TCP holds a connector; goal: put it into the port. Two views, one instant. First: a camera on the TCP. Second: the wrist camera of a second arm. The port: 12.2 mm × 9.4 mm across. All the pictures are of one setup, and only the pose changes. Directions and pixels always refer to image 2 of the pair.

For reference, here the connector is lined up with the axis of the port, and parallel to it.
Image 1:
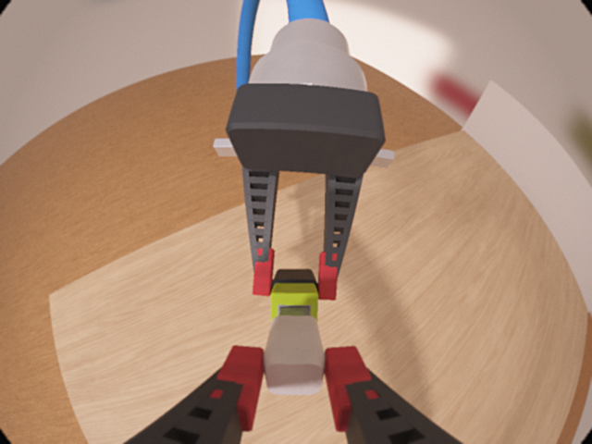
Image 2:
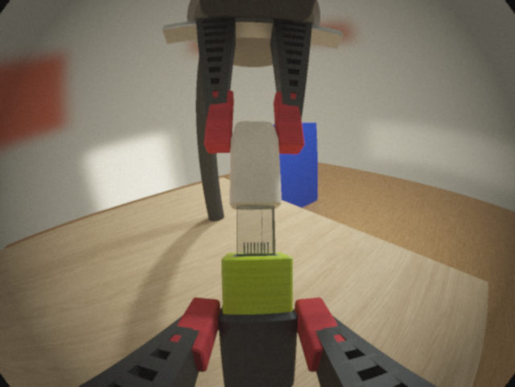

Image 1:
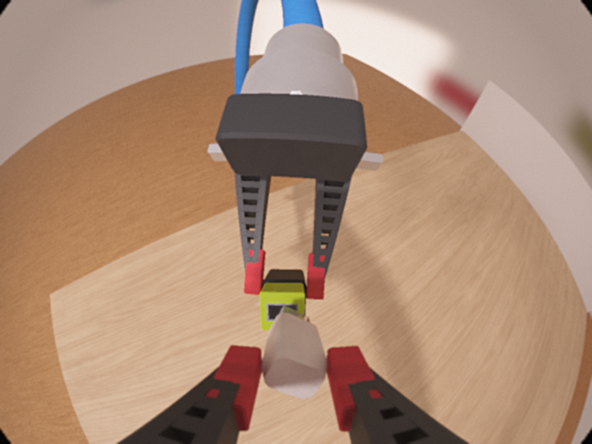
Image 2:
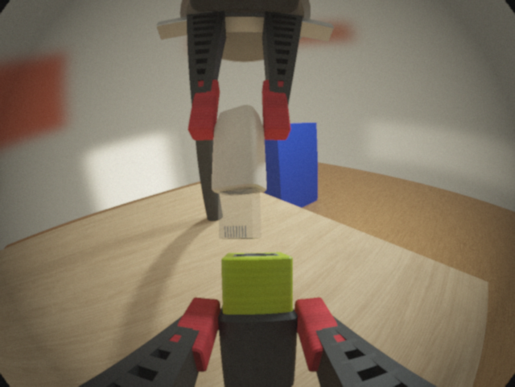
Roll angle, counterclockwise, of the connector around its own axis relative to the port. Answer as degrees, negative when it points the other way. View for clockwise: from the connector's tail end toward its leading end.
-26

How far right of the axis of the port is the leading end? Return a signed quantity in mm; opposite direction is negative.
-4.7

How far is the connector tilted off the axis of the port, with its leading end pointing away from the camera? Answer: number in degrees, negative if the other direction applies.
+2

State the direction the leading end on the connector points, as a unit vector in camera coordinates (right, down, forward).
[0.03, 0.98, -0.19]

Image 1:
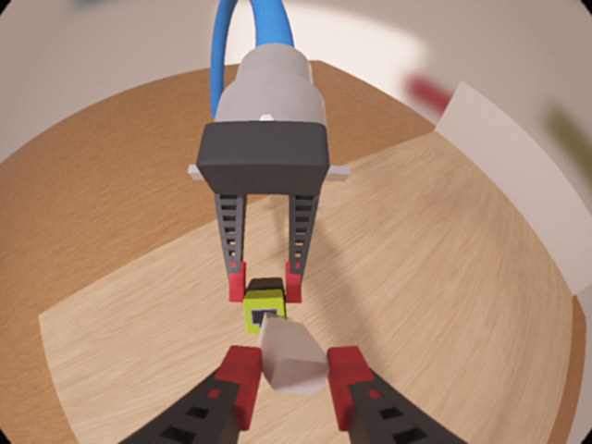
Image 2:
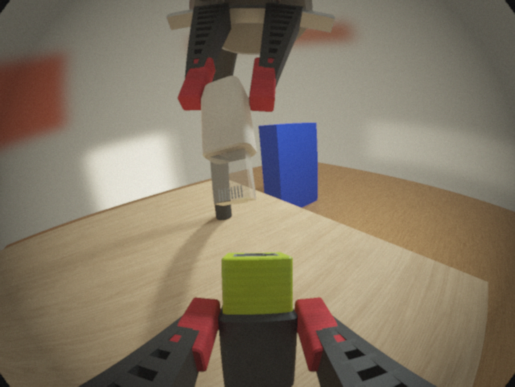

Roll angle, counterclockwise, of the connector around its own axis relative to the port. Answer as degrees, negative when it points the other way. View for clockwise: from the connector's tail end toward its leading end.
-19

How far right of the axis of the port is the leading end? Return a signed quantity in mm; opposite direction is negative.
-6.1

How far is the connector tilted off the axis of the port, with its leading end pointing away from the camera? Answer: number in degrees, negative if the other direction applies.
+2

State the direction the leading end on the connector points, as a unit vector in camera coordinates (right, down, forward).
[0.13, 0.98, -0.17]

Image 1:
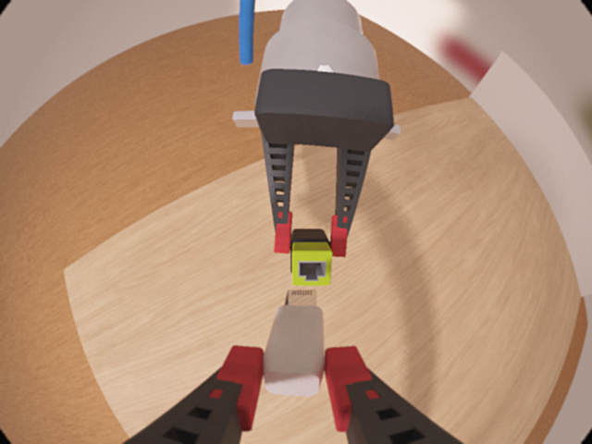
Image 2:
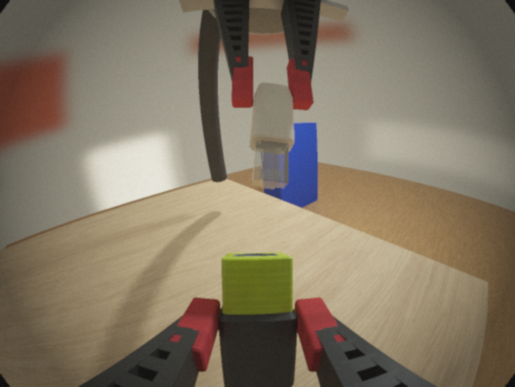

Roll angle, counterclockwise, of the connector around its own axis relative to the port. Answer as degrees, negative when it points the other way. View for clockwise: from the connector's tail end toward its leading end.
+2

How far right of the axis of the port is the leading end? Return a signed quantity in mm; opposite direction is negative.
+4.9

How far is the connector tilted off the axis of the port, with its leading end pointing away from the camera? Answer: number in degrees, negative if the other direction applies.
-3

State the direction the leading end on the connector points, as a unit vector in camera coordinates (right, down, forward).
[-0.06, 0.96, -0.27]

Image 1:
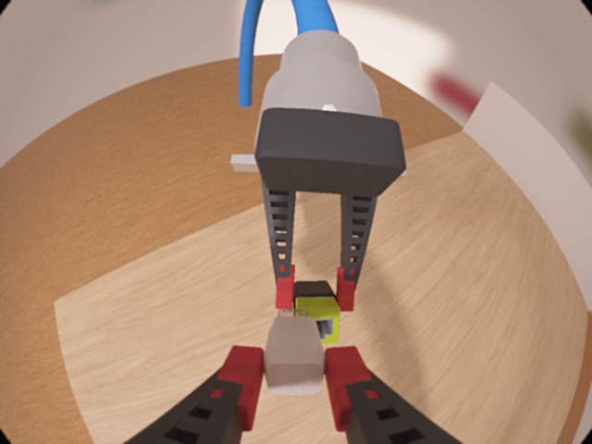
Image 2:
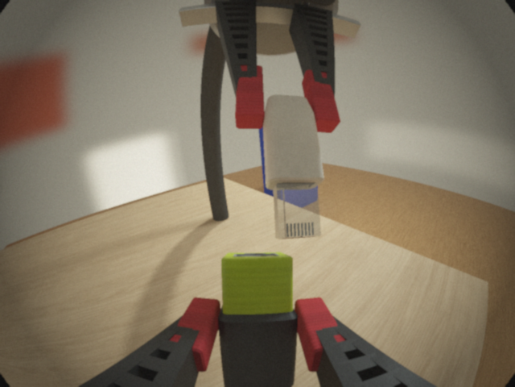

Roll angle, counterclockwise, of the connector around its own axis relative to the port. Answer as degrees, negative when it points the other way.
0

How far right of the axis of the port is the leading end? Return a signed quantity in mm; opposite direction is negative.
+12.4

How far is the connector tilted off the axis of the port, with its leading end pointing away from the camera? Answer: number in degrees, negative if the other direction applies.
+1

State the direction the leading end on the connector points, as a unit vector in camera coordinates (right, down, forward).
[0.03, 0.98, -0.20]
